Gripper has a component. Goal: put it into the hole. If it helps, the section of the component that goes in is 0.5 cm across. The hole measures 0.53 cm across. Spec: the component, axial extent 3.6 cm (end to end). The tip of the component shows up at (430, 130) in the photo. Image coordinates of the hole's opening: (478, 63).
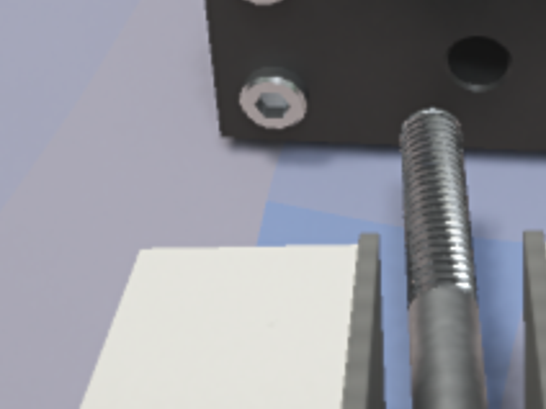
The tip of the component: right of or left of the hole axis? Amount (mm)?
left, 3.4 mm
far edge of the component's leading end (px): (429, 153)
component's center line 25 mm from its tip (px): (448, 390)

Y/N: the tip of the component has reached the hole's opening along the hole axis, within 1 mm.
no
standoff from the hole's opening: 8.8 mm
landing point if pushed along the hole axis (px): (438, 62)
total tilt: 7.1°
